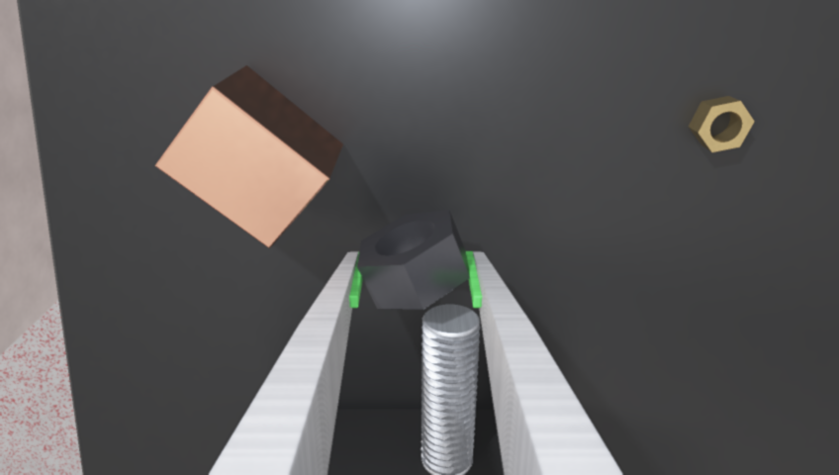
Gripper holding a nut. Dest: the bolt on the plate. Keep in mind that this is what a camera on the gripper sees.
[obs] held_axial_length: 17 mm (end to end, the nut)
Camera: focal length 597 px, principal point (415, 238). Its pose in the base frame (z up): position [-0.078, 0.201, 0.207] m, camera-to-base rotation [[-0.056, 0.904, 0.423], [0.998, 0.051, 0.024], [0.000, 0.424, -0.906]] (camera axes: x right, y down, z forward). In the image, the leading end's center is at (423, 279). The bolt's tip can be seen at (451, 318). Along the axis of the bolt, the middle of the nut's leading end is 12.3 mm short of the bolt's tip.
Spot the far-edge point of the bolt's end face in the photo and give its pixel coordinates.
(450, 304)
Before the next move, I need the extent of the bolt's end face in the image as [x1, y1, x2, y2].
[424, 304, 478, 333]
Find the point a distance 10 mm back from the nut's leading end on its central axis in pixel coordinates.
(412, 255)
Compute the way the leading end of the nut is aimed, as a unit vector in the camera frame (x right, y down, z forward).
[0.36, 0.84, 0.41]
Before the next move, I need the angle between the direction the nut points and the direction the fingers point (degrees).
87°
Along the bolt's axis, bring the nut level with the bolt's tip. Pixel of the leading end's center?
(422, 311)
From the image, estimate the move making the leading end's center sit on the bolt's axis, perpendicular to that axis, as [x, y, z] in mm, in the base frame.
[-0.5, 9.5, 4.6]
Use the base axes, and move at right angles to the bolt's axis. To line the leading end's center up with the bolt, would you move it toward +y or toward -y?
+y
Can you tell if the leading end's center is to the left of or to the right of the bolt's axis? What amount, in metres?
Left, 0.010 m
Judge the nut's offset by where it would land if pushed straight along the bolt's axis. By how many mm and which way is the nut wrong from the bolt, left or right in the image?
10 mm left
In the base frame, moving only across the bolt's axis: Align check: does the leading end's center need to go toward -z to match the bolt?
No
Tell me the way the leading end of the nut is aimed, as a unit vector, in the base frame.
[0.91, 0.41, -0.02]
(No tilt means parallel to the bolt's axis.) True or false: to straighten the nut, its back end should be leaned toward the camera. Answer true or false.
false
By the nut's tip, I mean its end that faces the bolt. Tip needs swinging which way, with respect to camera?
Toward the camera.
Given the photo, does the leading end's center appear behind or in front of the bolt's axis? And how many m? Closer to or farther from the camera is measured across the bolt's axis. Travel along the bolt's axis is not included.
Behind, 0.004 m
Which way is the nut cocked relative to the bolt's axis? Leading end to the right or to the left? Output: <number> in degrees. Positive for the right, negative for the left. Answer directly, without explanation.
21
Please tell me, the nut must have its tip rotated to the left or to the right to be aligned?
To the left.
